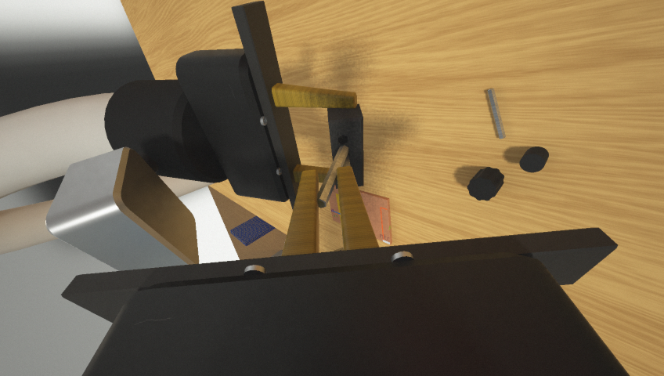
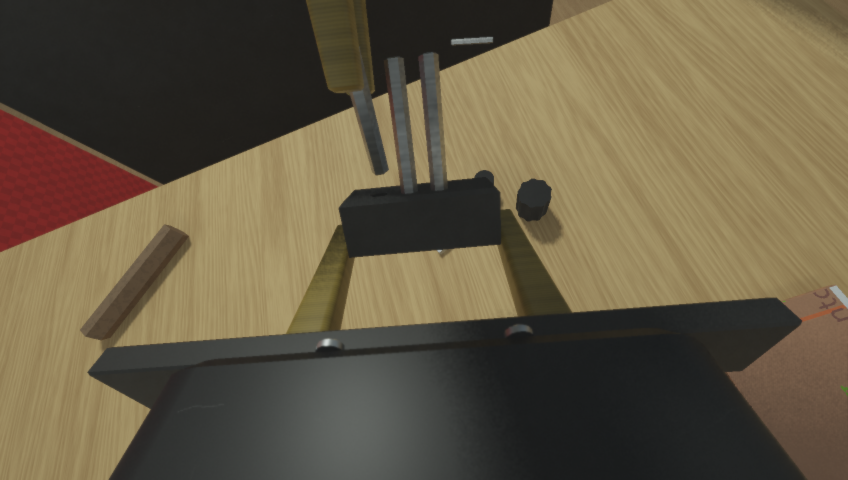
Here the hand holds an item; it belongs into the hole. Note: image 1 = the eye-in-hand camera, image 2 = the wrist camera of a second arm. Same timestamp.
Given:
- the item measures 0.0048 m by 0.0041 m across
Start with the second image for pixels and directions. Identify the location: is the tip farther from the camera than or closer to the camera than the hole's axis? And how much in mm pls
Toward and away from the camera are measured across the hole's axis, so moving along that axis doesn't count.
closer, 0.2 mm
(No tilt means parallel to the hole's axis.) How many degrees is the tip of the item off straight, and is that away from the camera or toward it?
16.9°, away from the camera
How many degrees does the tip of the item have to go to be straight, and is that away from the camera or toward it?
16.9°, toward the camera
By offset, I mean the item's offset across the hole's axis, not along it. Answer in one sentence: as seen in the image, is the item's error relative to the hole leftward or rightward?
Its error is rightward.
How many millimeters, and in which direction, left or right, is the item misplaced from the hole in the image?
1.1 mm, right
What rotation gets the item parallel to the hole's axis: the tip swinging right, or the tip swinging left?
left
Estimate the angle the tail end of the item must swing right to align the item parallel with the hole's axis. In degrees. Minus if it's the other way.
5.5
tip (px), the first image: x=344, y=149
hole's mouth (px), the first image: x=343, y=140
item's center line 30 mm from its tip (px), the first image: x=326, y=189
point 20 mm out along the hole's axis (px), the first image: x=346, y=164
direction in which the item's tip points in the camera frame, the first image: [0.26, -0.63, 0.73]
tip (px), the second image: x=380, y=171
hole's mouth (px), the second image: x=380, y=194
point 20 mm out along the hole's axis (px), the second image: x=367, y=117
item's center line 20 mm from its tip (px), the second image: x=360, y=94
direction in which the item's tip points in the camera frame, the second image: [0.14, 0.75, 0.64]
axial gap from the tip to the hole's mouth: 6.1 mm
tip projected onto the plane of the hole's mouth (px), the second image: x=384, y=193
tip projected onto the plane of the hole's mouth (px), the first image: x=343, y=142
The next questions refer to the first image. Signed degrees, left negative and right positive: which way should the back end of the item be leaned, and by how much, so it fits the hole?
+17.3°
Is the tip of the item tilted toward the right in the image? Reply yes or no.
yes
